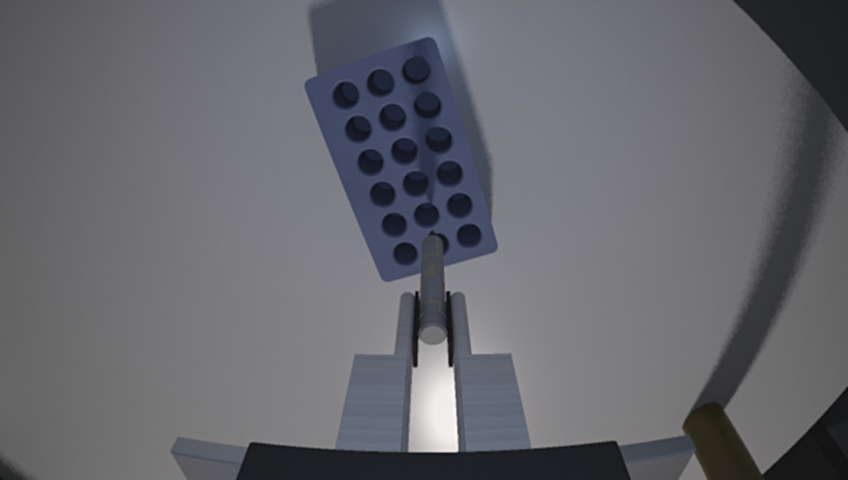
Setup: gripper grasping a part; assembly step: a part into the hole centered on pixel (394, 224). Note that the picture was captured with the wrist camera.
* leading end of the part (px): (432, 230)
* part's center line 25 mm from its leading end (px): (432, 251)
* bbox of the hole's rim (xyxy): [381, 213, 406, 236]
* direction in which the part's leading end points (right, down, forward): [0.01, -0.42, 0.91]
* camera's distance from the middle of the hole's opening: 25.0 cm
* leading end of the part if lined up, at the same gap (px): (392, 230)
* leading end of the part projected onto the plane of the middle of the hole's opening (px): (432, 225)
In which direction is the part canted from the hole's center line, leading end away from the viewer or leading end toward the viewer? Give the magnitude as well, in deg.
0°
